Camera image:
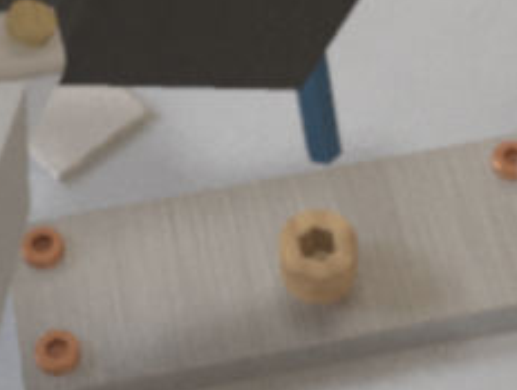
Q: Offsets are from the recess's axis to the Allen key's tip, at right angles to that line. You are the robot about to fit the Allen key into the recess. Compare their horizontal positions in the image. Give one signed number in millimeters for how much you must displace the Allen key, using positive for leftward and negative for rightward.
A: +0.9 mm
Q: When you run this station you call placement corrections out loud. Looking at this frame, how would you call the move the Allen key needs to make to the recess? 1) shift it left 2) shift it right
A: 1
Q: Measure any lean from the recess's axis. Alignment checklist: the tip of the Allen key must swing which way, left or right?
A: left
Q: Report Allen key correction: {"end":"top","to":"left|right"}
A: {"end":"top","to":"right"}
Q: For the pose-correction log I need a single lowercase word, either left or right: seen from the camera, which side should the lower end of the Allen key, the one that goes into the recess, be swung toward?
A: left
